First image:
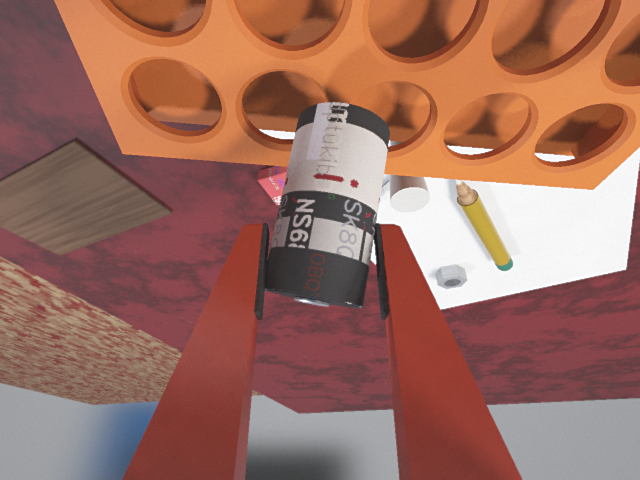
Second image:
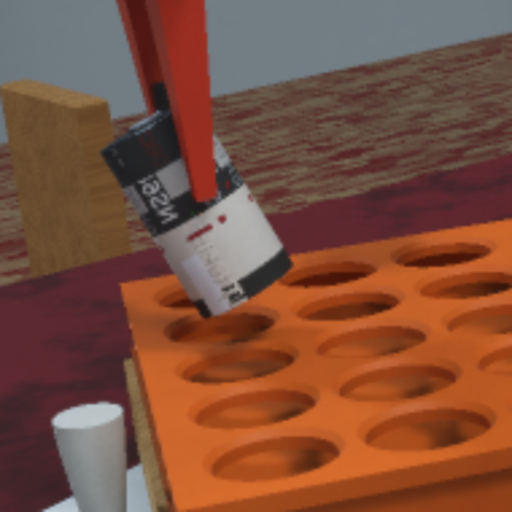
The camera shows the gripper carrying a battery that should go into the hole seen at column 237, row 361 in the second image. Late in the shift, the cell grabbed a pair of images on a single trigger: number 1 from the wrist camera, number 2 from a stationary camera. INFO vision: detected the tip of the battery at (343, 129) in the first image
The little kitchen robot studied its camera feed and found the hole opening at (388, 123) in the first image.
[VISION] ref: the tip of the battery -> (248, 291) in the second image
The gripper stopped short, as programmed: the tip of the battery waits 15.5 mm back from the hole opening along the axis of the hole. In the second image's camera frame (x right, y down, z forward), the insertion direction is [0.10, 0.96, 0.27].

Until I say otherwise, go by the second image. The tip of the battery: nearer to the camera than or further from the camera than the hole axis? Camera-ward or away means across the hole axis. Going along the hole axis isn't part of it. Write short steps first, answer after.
The second image: tip at (248, 291), hole at (237, 361)
The first image: tip at (343, 129), hole at (388, 123)
Let g be the gap along the axis, d the offset away from the second image's camera, and s the offset to the right in the second image
s ≈ 6.5 mm
In the second image it looks 21.2 mm out along the axis: 0.95 g + 0.31 d = 21.2
In the first image it looks -15.7 mm across the axis (right is positive): -0.89 d + 0.45 s = -15.7
Solving: g = 15.5 mm, d = 20.9 mm
Answer: further
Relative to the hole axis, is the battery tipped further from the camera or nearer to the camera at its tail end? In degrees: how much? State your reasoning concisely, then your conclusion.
If it were straight, the battery would be seen about 74° from end-on
It's seen about 81° from end-on
Its tail end leans 81 - 74 = 7° further from the camera, so its tip points nearer to the camera
Answer: further, 7°
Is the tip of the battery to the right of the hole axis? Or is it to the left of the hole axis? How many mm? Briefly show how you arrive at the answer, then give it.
Tip at (248, 291), hole at (237, 361)
Gap along the axis ≈ 15.5 mm
Pushed straight in, it lands at (255, 338)
Its miss has a component of 21.2 px to the right
Scale that way ≈ 3.26 px/mm
Offset = 21.2 / 3.26 = 6.5 mm
Answer: right, 6.5 mm
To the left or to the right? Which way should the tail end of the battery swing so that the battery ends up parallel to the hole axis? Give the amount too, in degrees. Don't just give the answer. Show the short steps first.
Tip at (248, 291)
50 mm back along its center line: (164, 154)
If it were straight, that would be at (226, 136)
The difference has a component of 63.6 px to the left
At about 3.29 px/mm, that's 63.6 / 3.29 = 19.3 mm
Its tail end leans asin(19.3 / 50) = 23° that way, so its tip points to the right
Answer: right, 23°
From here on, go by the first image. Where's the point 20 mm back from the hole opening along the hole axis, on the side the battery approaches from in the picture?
(394, 159)
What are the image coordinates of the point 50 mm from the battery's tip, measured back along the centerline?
(318, 266)
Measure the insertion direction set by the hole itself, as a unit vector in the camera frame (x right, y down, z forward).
[0.00, -0.83, 0.56]
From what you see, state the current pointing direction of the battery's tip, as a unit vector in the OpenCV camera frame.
[0.18, -0.96, 0.21]
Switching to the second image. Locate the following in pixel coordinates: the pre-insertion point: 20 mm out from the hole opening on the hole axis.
(227, 299)
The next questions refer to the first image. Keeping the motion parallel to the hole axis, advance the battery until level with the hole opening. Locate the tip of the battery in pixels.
(342, 101)
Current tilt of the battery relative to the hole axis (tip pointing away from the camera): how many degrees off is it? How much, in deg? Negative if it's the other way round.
-19
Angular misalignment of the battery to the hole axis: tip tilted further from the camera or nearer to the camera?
nearer
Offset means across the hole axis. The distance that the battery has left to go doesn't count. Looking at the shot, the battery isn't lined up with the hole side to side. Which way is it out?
Left
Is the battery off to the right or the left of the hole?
It's off to the left.
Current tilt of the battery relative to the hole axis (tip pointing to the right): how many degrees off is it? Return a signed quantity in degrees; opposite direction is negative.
14
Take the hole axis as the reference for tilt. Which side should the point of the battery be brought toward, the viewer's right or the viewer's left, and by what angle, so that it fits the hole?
The viewer's left, 14°
